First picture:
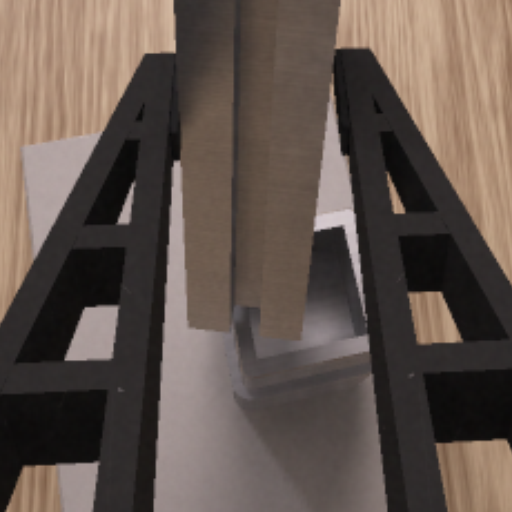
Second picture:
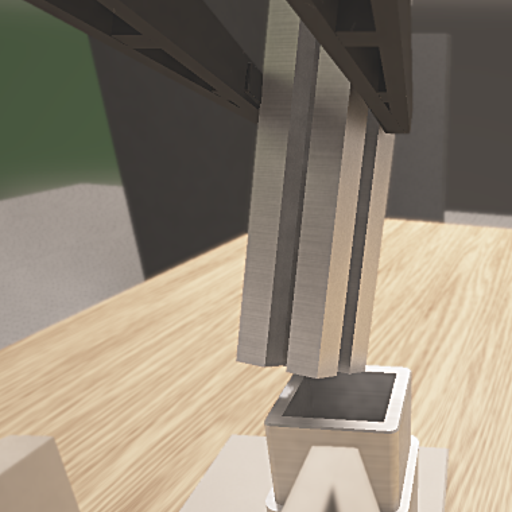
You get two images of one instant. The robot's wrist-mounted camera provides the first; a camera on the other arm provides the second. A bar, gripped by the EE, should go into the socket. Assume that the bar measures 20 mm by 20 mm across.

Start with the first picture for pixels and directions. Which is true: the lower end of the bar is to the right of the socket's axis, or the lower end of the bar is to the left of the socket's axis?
Left

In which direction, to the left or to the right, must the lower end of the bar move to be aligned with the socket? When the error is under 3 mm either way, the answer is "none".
Right

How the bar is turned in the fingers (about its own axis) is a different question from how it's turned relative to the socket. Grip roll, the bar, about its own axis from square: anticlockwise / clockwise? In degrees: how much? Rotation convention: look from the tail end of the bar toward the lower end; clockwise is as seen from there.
Clockwise, 9 degrees

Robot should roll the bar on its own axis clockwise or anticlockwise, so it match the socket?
anticlockwise

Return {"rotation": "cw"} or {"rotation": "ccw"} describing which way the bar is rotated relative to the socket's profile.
{"rotation": "cw"}

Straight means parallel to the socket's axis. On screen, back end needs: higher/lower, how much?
Lower, 22°
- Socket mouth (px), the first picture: [301, 290]
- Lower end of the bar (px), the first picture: [252, 285]
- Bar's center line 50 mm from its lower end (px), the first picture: [260, 101]
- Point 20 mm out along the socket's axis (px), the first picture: [307, 269]
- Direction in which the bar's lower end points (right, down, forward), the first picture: [-0.08, 0.70, 0.71]
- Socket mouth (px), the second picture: [343, 392]
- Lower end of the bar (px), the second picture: [303, 366]
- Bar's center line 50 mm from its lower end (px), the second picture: [329, 130]
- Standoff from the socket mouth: 5 mm
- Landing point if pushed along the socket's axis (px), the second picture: [305, 386]
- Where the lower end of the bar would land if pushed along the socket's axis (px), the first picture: [252, 290]
